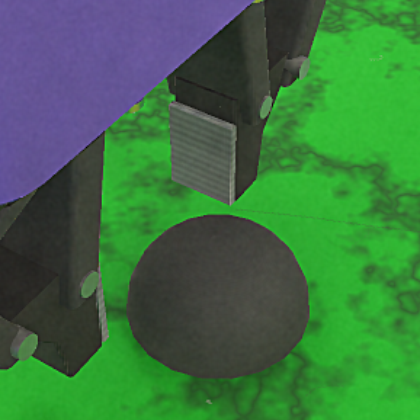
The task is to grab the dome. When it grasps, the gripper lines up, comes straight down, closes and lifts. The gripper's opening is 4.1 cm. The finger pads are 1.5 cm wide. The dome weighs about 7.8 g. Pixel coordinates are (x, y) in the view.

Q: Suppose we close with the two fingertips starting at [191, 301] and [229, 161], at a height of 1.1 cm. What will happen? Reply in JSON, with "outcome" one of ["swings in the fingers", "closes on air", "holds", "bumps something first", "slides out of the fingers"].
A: {"outcome": "bumps something first"}
